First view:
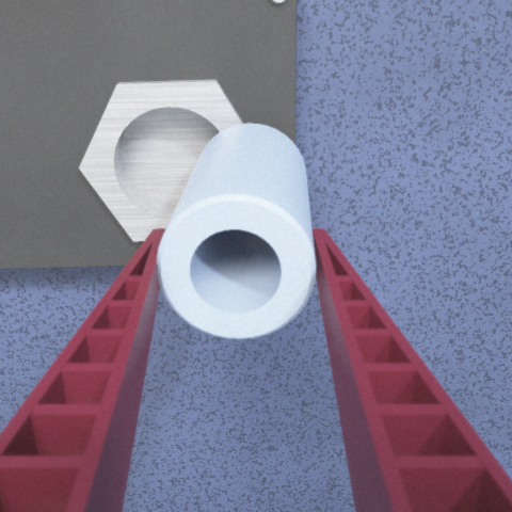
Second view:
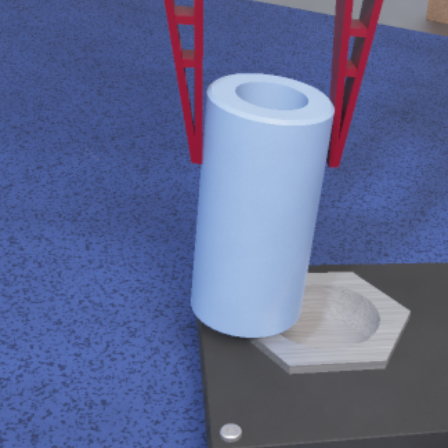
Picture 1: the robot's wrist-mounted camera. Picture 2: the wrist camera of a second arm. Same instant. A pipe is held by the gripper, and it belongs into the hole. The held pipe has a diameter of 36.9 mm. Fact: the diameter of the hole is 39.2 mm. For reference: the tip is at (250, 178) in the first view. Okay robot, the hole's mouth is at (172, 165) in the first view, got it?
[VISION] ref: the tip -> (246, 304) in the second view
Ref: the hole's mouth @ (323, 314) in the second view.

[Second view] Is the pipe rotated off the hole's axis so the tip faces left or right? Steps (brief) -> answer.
Tip at (246, 304)
50 mm back along its center line: (262, 172)
If it were straight, that would be at (251, 169)
The difference has a component of 11.5 px right
At about 3.31 px/mm, that's 11.5 / 3.31 = 3.5 mm
Its tail end leans asin(3.5 / 50) = 4° that way, so its tip points left
=> Left
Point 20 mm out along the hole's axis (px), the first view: (166, 184)
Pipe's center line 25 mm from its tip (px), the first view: (246, 202)
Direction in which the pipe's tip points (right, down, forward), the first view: [0.06, -0.40, 0.92]
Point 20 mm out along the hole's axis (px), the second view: (328, 265)
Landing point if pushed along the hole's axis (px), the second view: (246, 309)
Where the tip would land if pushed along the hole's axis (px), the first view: (250, 176)
